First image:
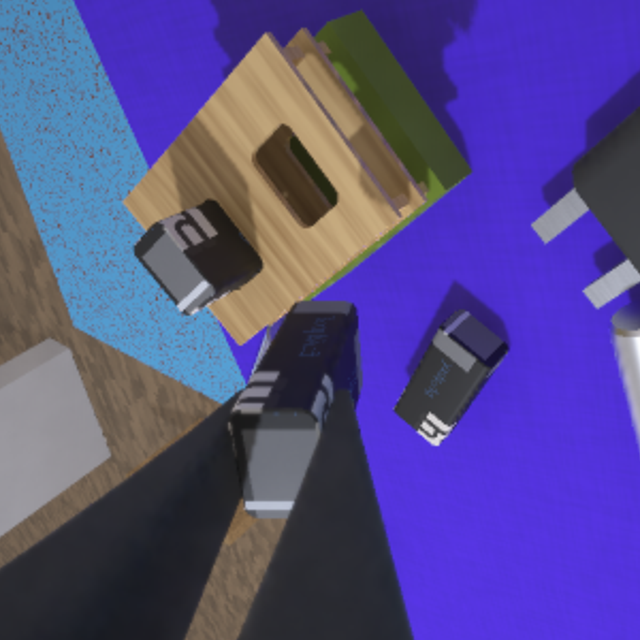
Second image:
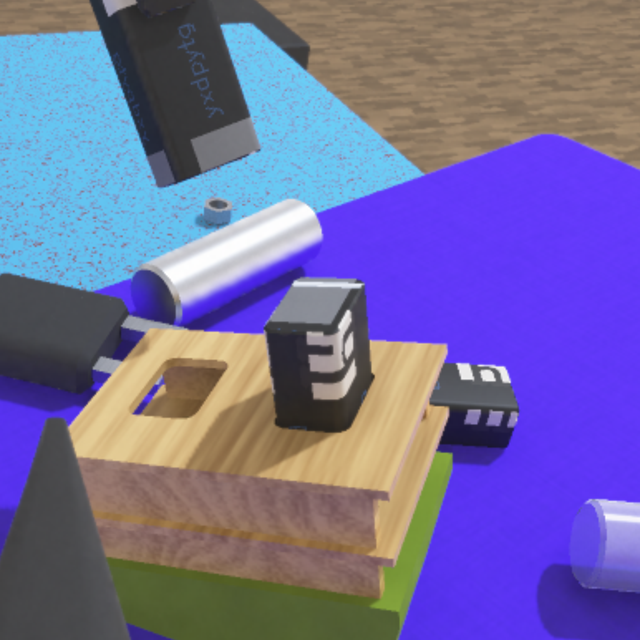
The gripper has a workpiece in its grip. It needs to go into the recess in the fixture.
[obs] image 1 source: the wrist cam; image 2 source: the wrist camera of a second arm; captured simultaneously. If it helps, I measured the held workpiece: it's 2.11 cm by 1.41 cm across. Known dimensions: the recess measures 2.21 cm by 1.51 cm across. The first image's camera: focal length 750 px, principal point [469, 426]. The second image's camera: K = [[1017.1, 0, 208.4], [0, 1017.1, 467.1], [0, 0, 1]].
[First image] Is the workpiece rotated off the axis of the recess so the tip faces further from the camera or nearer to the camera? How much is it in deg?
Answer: further, 18°
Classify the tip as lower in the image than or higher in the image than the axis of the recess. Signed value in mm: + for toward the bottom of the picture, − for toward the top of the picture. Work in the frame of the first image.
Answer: +35
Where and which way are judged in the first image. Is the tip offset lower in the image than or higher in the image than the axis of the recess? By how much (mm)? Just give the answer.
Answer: lower, 35 mm
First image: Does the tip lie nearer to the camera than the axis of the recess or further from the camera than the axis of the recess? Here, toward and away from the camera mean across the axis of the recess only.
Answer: nearer
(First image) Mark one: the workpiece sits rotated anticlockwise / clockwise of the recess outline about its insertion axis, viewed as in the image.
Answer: clockwise
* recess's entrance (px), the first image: [294, 177]
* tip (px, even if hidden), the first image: [328, 346]
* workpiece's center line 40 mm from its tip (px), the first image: [289, 442]
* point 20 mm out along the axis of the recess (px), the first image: [245, 198]
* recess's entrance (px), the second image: [179, 386]
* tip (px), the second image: [209, 169]
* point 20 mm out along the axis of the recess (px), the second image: [161, 299]
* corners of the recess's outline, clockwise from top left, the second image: [167, 356], [232, 361], [192, 420], [123, 413]
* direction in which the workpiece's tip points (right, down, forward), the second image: [0.34, 0.89, 0.29]
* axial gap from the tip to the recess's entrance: 32 mm
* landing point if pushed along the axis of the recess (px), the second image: [231, 302]
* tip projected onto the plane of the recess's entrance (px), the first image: [391, 295]
